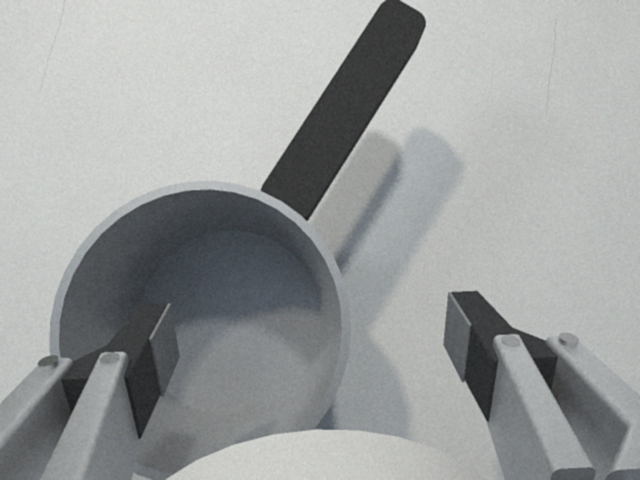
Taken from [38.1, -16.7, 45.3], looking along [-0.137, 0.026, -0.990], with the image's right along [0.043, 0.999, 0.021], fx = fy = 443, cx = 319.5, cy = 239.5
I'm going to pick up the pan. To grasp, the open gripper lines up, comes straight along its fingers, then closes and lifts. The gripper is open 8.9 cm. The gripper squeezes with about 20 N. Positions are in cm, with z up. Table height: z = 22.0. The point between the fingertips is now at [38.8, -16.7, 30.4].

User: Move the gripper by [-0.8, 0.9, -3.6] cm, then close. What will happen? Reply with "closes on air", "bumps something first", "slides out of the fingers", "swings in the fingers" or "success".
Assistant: success

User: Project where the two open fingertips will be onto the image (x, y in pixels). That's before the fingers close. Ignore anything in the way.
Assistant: [225, 304] and [440, 295]
